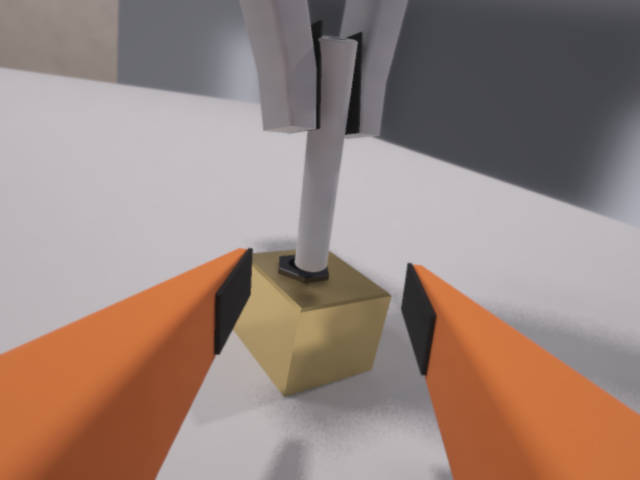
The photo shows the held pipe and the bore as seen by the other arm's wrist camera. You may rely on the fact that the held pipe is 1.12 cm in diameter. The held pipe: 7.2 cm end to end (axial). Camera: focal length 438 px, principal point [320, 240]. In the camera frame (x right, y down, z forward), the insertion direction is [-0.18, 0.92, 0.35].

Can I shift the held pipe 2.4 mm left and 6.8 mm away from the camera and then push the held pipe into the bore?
No. Tilt the held pipe's top 4° right and 9° away from the camera, pivoting on its tip. Then make that move, and push it straight in.
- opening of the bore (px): [303, 264]
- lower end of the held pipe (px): [311, 262]
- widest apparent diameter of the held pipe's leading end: 32 px
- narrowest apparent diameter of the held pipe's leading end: 17 px
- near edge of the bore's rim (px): [302, 271]
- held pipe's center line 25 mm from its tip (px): [318, 197]
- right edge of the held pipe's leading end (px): [326, 265]
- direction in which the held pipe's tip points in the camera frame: [-0.11, 0.87, 0.49]
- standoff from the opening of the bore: 4.2 mm
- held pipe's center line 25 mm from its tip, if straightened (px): [324, 194]
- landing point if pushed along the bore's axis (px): [309, 273]
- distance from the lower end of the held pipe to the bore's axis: 7.2 mm
